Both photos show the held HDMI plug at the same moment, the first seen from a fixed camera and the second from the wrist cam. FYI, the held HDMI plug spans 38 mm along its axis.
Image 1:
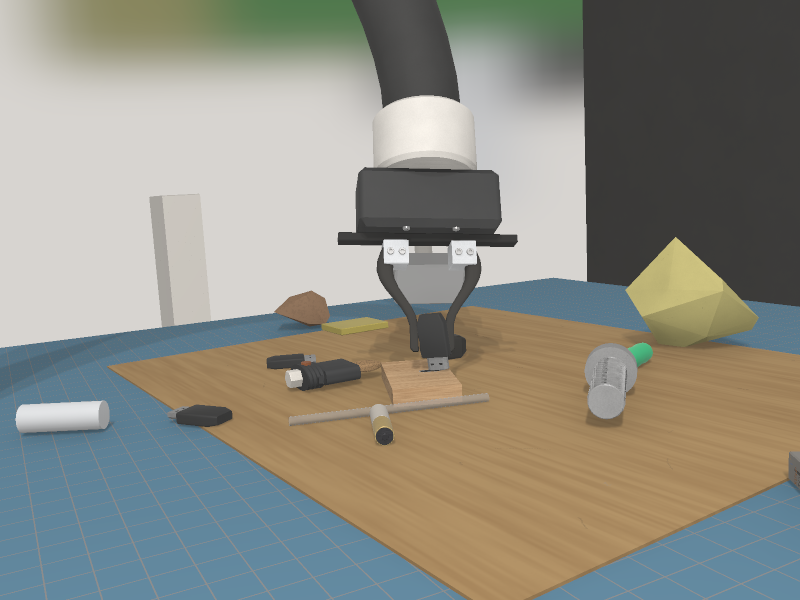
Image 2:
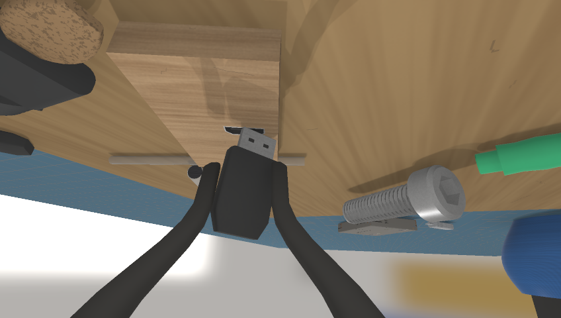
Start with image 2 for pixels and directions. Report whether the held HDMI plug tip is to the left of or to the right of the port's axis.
Right
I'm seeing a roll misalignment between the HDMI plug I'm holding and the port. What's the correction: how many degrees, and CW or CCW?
30.6° CCW
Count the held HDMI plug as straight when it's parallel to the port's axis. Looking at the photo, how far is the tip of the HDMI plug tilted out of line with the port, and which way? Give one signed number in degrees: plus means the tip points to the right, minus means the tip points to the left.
6.1°
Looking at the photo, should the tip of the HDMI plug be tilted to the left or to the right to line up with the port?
To the left.
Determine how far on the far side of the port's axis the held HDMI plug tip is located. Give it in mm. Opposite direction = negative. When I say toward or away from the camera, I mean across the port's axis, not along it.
0
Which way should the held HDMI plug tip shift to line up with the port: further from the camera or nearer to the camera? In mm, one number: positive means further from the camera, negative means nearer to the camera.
0
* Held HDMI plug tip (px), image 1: [438, 369]
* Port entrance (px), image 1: [430, 370]
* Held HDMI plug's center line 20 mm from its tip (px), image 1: [434, 340]
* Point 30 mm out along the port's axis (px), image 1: [428, 326]
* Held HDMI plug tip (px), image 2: [258, 135]
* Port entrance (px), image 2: [244, 131]
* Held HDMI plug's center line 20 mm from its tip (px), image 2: [247, 184]
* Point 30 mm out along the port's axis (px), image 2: [235, 209]
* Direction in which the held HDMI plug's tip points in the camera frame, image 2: [0.16, -0.91, 0.37]
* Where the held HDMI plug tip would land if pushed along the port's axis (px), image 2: [258, 133]
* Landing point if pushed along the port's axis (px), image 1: [438, 370]
